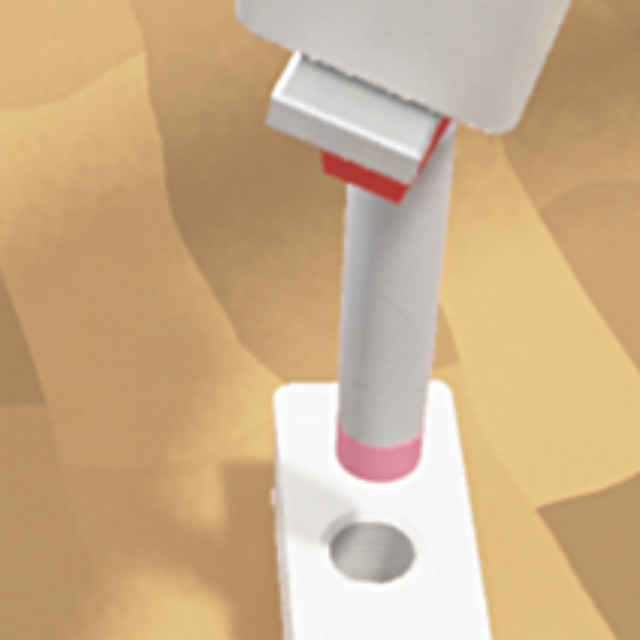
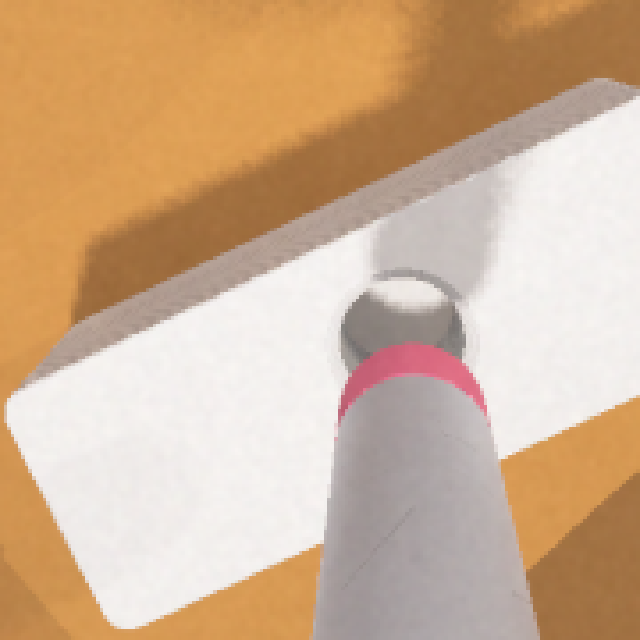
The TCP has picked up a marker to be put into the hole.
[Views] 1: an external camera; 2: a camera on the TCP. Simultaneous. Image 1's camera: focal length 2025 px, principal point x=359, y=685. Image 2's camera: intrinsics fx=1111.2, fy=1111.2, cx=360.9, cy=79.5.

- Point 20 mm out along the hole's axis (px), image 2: x=408, y=389
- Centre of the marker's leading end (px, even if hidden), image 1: x=378, y=454
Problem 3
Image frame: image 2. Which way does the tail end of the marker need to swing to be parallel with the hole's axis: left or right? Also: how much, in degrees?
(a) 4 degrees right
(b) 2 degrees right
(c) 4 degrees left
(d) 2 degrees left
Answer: b
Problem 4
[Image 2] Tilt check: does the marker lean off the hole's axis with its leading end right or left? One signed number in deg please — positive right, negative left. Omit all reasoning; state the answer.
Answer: 2
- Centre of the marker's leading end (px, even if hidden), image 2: x=412, y=412
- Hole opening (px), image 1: x=372, y=546
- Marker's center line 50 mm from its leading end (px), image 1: x=391, y=275
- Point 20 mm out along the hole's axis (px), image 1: x=376, y=483
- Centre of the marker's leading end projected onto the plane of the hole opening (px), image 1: x=372, y=546
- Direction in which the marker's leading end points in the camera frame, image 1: [-0.05, 0.60, 0.80]
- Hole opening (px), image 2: x=402, y=344
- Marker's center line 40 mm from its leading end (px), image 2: x=421, y=579
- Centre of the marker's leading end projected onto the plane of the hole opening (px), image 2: x=402, y=344
